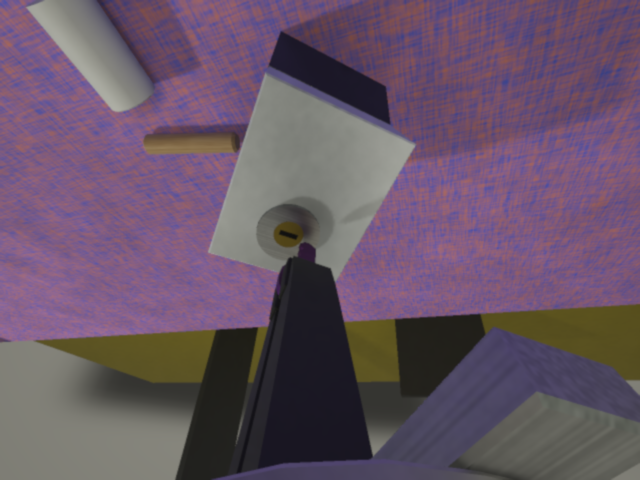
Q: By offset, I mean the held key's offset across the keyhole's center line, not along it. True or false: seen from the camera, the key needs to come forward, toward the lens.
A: True

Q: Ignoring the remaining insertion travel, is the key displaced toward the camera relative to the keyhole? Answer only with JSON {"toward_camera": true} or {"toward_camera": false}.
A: {"toward_camera": false}

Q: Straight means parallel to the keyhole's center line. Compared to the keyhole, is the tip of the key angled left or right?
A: Right.

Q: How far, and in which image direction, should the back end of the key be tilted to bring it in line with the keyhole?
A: 6° to the right

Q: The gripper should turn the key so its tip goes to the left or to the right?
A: So the tip goes to the left.

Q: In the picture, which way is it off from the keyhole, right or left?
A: right

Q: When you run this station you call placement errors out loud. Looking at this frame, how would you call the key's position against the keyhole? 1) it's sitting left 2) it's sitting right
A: 2
